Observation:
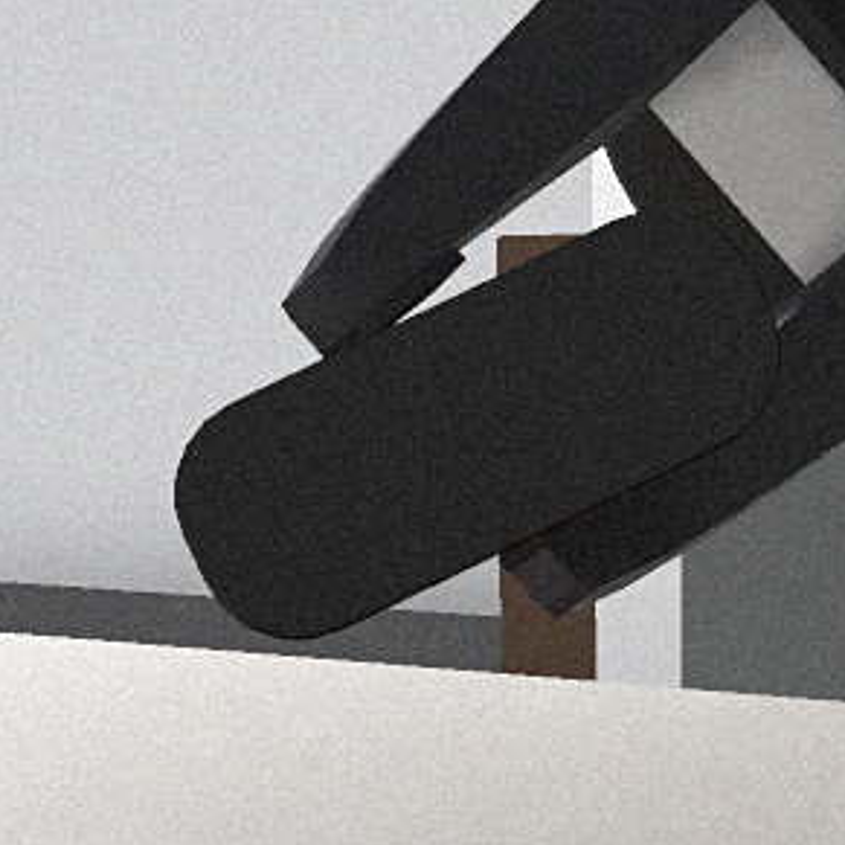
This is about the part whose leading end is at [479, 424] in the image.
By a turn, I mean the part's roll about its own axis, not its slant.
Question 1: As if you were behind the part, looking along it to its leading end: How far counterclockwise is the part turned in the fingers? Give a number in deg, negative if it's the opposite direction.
16

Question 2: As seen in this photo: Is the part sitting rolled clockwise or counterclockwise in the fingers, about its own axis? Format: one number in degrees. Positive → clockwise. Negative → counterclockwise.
16

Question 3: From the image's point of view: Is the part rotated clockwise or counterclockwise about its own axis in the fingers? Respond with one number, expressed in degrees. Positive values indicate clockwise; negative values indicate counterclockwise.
16

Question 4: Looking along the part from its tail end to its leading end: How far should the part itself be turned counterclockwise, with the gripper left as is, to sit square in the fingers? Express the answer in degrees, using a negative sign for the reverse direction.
-16
